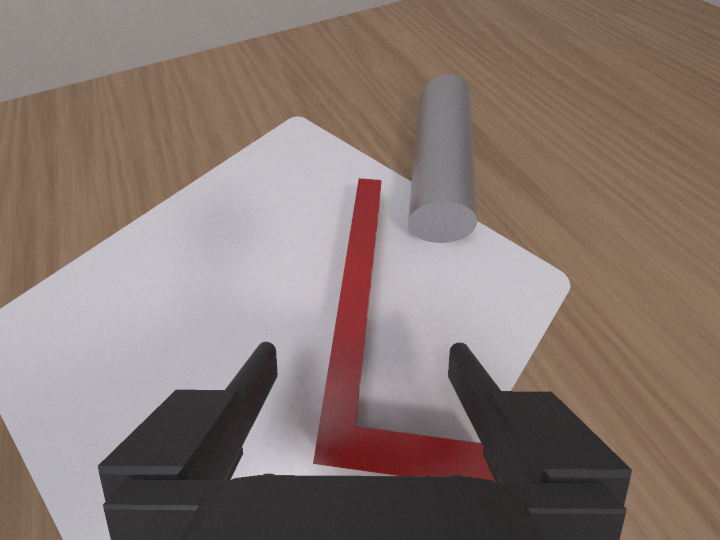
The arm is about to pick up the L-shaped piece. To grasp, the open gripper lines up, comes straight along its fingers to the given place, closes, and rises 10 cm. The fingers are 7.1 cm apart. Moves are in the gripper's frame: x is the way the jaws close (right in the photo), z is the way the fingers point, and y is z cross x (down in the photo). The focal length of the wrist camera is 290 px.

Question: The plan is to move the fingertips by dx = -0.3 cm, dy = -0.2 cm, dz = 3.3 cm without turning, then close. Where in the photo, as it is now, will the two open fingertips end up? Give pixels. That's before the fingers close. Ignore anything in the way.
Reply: [290, 324] and [424, 325]

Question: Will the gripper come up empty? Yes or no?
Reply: No

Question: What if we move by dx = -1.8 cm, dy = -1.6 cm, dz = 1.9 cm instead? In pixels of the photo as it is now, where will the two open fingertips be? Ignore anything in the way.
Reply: [249, 309] and [401, 309]

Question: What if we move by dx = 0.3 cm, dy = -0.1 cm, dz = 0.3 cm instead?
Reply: [285, 356] and [452, 357]
